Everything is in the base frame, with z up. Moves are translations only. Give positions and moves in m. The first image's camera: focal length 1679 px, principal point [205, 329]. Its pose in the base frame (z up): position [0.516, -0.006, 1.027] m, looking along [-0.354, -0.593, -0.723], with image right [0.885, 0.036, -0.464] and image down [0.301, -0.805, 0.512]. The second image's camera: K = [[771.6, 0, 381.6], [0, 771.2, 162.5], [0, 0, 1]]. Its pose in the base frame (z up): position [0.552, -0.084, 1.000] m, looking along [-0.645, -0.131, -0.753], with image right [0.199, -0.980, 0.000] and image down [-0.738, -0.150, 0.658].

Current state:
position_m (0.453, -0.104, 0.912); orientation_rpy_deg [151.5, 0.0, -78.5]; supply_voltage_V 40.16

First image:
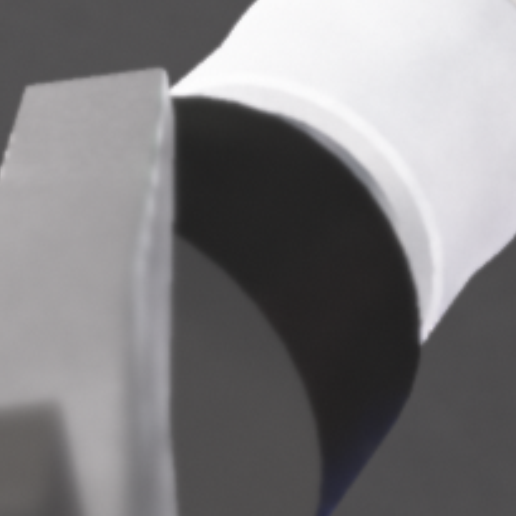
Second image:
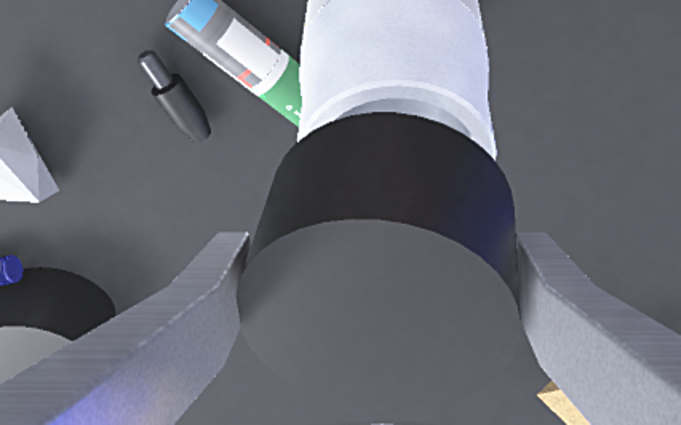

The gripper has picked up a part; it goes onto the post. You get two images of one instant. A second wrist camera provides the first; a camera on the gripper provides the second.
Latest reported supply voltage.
40.16 V

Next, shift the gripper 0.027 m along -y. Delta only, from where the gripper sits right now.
(0.000, -0.027, 0.000)
